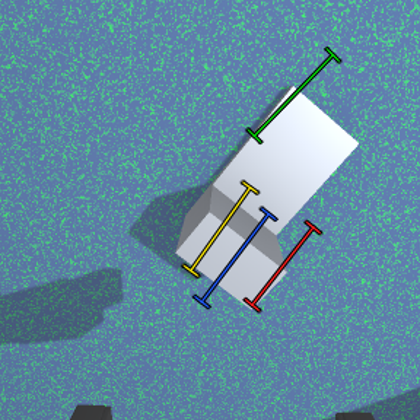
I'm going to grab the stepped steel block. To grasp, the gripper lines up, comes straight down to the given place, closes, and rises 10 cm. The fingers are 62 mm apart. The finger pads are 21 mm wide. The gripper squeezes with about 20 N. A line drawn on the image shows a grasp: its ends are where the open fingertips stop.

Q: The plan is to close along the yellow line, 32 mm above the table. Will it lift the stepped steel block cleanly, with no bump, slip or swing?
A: Yes.
